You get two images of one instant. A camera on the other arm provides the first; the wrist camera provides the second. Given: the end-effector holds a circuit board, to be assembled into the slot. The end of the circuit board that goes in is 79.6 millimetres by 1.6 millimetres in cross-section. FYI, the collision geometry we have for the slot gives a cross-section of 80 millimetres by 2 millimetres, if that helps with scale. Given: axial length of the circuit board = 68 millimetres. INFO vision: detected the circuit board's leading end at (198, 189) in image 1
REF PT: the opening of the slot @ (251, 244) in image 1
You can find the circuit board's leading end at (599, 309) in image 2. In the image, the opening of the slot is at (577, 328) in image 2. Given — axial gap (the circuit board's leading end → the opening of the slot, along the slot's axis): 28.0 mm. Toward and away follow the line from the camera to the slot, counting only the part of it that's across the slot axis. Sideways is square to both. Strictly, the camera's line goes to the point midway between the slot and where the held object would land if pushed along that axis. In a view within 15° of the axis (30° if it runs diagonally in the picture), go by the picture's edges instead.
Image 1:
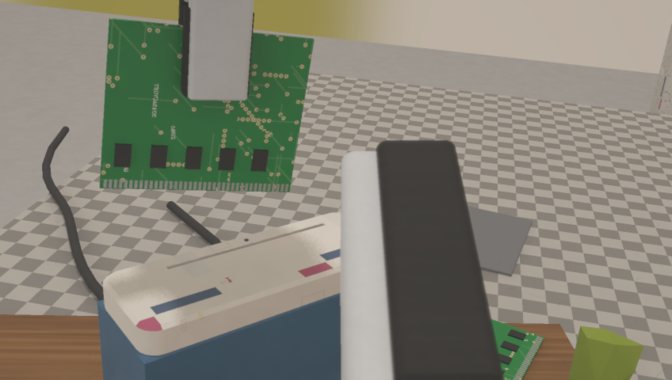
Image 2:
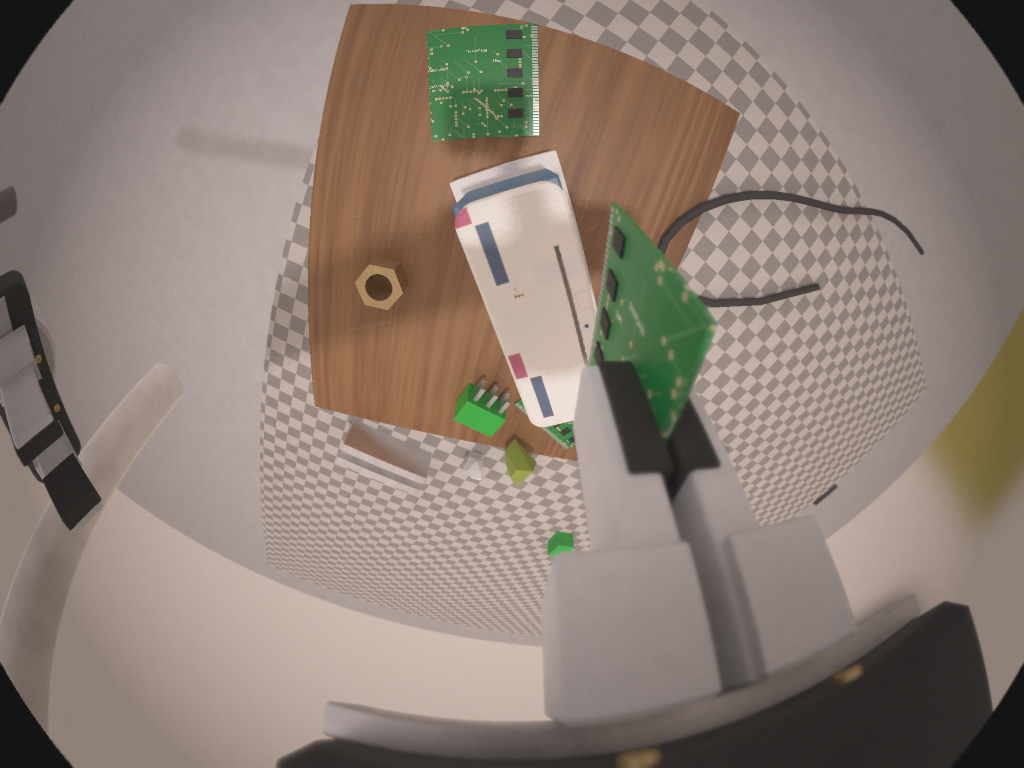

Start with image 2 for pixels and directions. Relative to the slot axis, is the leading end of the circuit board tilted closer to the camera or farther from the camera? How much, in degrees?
closer, 6 deg
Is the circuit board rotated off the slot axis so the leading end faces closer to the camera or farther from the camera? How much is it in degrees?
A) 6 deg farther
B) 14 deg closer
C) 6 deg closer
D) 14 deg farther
C
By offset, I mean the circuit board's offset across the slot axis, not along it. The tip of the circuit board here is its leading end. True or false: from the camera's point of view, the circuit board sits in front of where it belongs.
True
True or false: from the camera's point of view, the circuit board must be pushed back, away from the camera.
True
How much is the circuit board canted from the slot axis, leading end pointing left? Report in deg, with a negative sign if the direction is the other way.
-3
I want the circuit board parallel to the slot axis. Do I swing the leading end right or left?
left
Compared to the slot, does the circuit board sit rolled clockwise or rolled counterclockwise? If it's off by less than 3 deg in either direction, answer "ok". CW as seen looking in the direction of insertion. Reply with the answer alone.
clockwise
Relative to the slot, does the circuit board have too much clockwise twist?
Yes.
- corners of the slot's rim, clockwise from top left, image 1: (169, 265), (320, 223), (323, 225), (171, 267)
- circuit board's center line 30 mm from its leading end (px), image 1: (206, 122)
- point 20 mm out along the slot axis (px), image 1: (251, 203)
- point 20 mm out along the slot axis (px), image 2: (585, 350)
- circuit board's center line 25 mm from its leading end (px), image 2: (613, 352)
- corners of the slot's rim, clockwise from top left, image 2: (554, 249), (559, 248), (594, 391), (590, 392)
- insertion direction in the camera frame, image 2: [0.00, -0.60, 0.80]
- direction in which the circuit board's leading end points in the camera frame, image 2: [0.00, -0.69, 0.73]
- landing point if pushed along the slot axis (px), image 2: (585, 281)
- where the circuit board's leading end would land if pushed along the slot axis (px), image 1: (199, 248)
